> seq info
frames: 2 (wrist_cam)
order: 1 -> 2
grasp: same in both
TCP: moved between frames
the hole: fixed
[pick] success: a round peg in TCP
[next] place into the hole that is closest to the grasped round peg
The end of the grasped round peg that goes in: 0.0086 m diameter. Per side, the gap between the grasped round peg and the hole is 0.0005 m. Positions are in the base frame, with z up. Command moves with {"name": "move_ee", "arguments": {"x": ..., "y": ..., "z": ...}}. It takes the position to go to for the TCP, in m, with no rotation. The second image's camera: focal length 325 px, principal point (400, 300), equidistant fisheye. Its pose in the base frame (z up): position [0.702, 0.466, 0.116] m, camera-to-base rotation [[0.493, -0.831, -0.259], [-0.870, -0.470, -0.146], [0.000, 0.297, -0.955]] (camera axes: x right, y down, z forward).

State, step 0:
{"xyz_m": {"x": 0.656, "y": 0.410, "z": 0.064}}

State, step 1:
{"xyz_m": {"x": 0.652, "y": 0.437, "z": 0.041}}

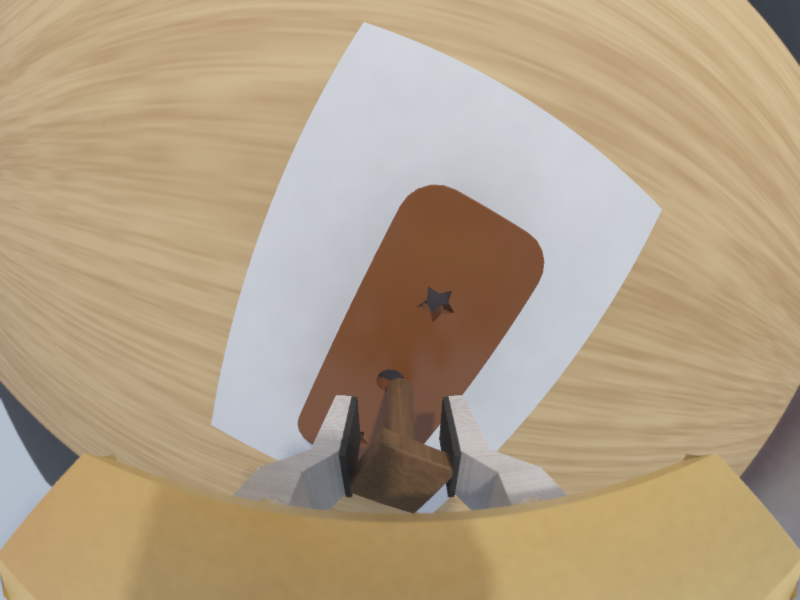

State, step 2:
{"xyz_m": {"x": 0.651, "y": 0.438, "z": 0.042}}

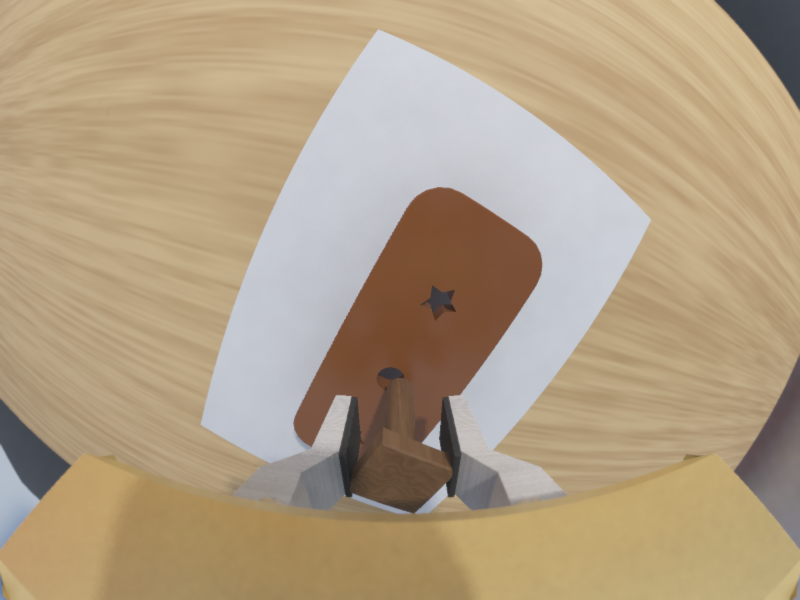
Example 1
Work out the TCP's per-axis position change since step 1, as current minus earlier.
{"x": -0.001, "y": 0.001, "z": 0.001}
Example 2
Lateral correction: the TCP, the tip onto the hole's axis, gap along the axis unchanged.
{"name": "move_ee", "arguments": {"x": 0.651, "y": 0.442, "z": 0.042}}
